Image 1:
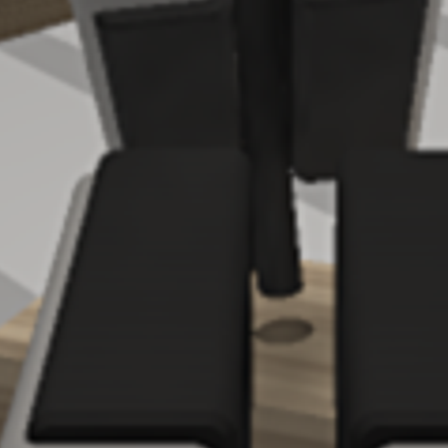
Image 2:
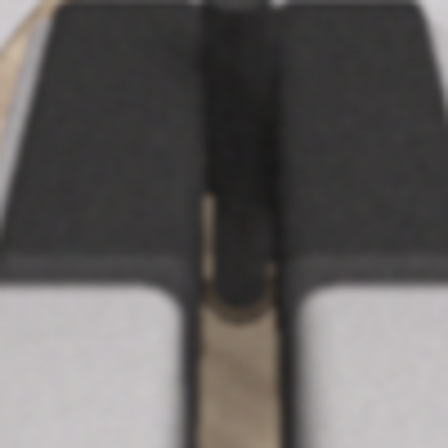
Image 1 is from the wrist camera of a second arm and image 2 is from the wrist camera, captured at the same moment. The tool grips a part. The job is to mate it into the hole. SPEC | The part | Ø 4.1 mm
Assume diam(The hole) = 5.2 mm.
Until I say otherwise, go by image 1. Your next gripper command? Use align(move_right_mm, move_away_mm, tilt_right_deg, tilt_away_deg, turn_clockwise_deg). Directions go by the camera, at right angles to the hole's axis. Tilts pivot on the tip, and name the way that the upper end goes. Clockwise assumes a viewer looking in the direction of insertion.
align(-0.1, 1.4, 0, 0, 0)
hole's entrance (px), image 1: (284, 331)
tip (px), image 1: (280, 288)
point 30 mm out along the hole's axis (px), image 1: (250, 6)
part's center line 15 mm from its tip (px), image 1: (263, 127)
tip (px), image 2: (240, 281)
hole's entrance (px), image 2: (239, 292)
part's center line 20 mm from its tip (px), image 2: (239, 144)
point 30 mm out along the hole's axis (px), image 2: (239, 80)
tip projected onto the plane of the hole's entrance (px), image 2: (240, 310)
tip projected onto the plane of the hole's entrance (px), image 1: (285, 338)
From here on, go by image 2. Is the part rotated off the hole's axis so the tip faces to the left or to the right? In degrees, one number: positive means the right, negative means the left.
+0.2
